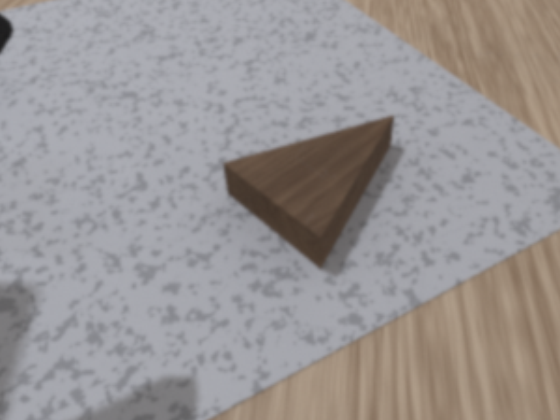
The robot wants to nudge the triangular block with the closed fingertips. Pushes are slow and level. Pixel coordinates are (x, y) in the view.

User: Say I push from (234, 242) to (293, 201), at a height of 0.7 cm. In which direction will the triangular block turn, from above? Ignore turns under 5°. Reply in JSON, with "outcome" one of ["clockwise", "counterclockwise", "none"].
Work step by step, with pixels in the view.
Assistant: In the view, it goes mostly right.
The center of mass is at (315, 182). Projected to the push's height, it's at (315, 187).
The push's line passes through the center of mass.
Pushing right, through the center of mass, slides it with almost no turn.
Answer: {"outcome": "none"}
